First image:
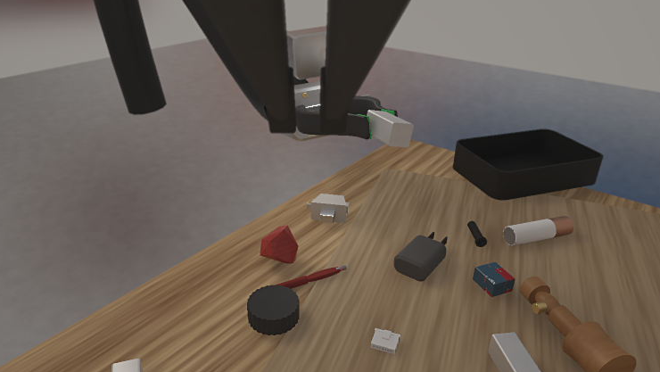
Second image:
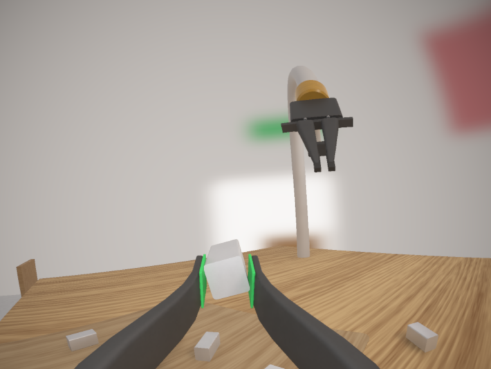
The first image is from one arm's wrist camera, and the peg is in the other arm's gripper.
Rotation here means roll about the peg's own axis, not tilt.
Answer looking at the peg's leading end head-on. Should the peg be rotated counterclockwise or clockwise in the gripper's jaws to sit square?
counterclockwise

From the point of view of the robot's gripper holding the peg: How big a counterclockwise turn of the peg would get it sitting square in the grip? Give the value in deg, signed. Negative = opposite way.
-16

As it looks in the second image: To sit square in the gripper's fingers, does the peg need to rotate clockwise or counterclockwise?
clockwise

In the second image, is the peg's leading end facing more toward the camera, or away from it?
away

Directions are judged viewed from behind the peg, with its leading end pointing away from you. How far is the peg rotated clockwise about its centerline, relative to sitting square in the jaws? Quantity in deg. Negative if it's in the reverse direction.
-16
